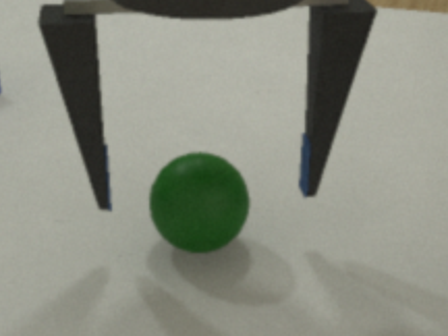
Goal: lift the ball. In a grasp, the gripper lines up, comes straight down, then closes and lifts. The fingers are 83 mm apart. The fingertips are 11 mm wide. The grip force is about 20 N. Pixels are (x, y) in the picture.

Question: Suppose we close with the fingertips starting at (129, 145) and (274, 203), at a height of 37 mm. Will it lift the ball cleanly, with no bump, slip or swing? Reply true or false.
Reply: false
